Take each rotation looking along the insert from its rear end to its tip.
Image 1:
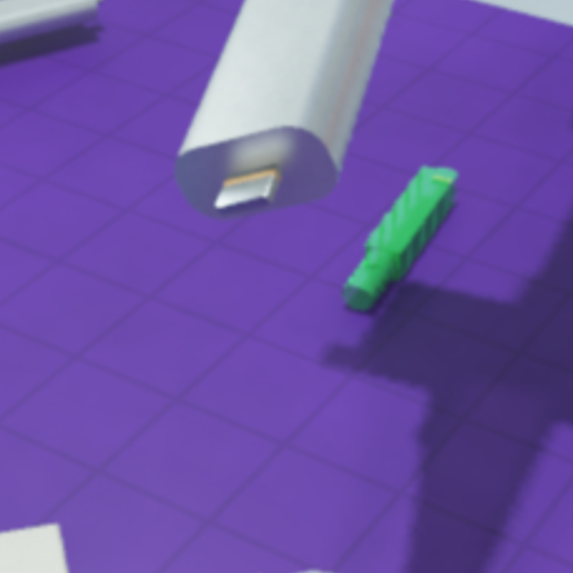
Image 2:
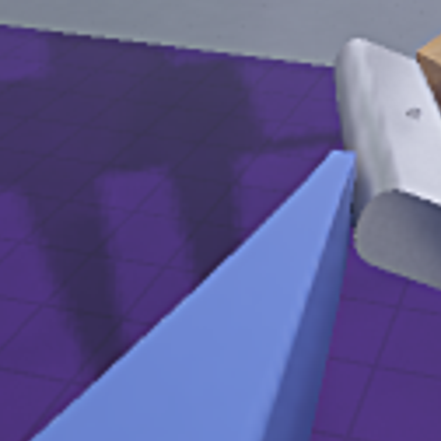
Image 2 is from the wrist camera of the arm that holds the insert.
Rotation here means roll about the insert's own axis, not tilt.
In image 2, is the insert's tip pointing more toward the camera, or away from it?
Away
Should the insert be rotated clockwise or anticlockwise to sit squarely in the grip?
Anticlockwise
